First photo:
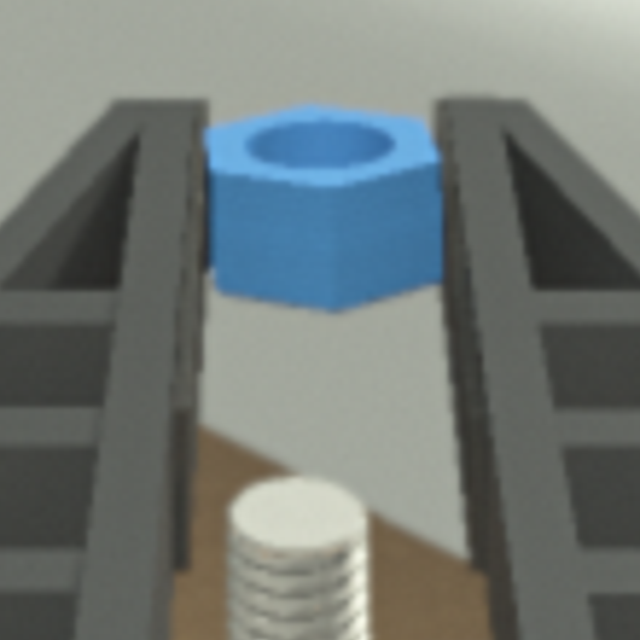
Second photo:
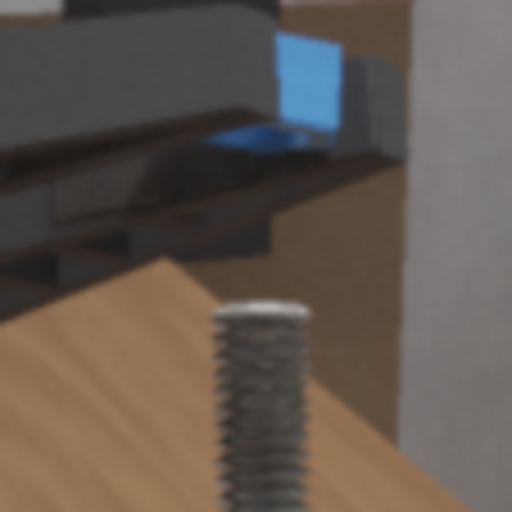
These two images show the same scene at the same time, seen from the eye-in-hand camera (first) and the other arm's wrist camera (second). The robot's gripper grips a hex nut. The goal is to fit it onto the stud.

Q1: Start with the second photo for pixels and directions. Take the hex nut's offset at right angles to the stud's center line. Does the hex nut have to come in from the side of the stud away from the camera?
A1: No
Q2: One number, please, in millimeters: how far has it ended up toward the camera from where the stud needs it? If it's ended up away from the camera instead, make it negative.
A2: +1.5 mm
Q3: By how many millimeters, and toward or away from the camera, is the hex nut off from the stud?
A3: 1.5 mm toward the camera.
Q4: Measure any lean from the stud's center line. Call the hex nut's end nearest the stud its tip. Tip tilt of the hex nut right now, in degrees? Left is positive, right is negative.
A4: +5°
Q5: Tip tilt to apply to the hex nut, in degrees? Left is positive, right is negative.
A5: -5°
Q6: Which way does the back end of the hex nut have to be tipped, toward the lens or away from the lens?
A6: Away from the lens
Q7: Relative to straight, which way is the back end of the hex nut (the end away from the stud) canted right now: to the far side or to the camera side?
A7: Camera side
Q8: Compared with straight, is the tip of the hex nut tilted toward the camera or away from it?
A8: The tip is tilted 2° away from the camera.
